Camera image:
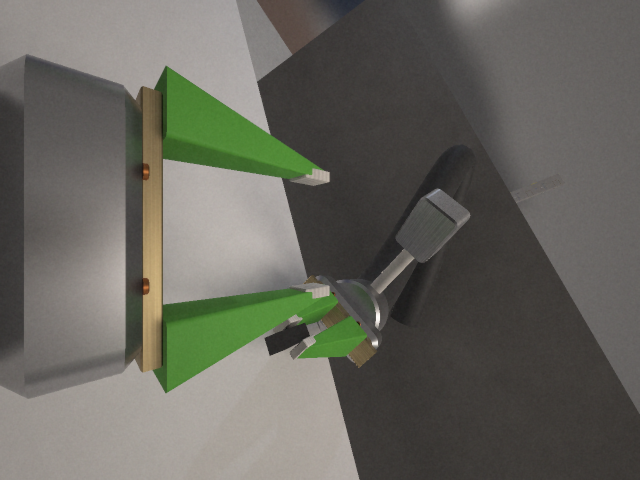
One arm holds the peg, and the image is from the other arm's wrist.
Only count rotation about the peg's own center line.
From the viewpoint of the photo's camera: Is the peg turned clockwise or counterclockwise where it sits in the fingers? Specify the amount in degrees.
19.6 degrees clockwise
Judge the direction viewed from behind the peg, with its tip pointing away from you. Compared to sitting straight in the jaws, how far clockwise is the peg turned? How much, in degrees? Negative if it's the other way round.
-19.6
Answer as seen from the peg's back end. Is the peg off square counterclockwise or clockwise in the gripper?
counterclockwise
